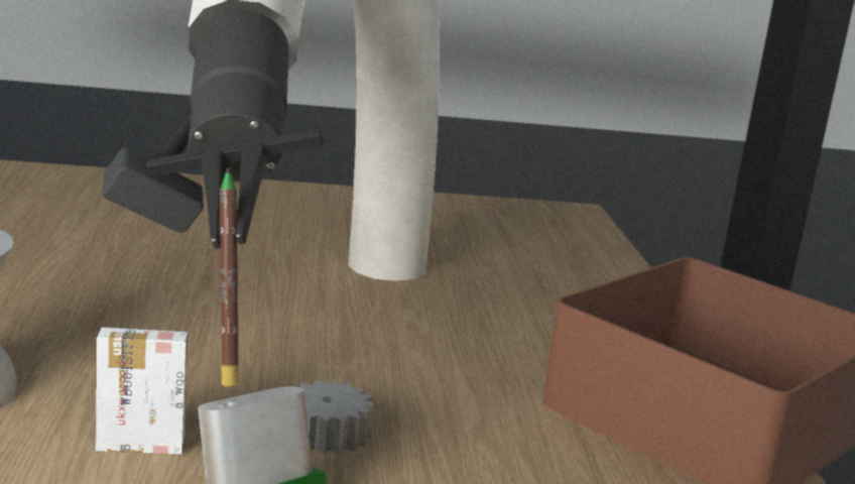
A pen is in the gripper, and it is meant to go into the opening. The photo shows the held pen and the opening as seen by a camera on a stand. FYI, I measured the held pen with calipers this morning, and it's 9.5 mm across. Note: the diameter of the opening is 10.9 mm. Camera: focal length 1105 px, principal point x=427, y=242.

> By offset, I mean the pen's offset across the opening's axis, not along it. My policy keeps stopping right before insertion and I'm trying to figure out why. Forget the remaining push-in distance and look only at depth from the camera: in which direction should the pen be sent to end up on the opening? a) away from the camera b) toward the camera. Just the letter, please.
b

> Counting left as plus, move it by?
3.1 mm

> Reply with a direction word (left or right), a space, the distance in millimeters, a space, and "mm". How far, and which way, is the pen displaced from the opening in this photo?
right 3.1 mm

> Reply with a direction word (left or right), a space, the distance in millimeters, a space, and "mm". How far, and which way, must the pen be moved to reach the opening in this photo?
left 3.1 mm

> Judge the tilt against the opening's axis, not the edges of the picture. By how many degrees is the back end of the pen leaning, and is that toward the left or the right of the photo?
5.2°, toward the right.
